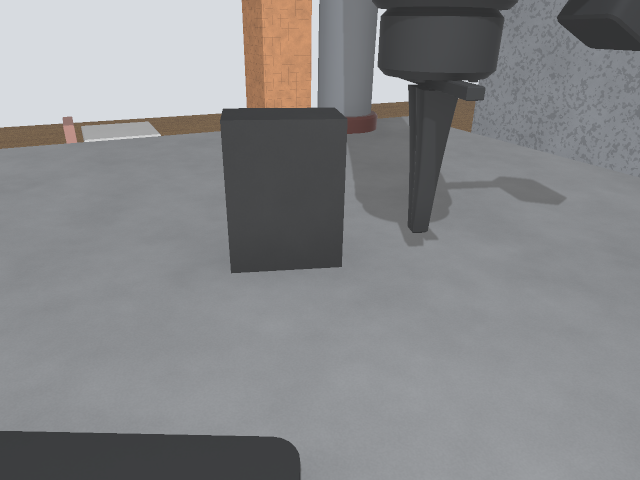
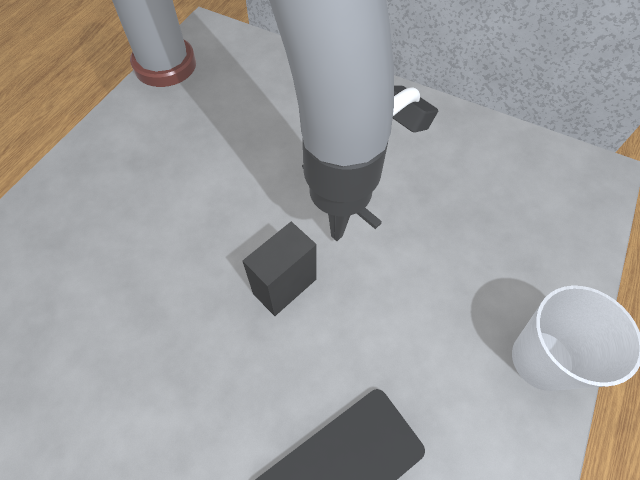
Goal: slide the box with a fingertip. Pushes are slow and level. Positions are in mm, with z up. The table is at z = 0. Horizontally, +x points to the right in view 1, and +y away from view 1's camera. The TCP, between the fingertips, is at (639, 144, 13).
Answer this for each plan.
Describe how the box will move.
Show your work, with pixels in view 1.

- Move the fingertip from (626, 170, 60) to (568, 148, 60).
Center of mass: (283, 189)
Path: (397, 142) to (300, 149)
Looking along the push, its line passes 11 mm right of the center of mass.
Pushing on the right turns it counterclockwise.
Answer: It slides, and turns counterclockwise by about 10° (seen from above).
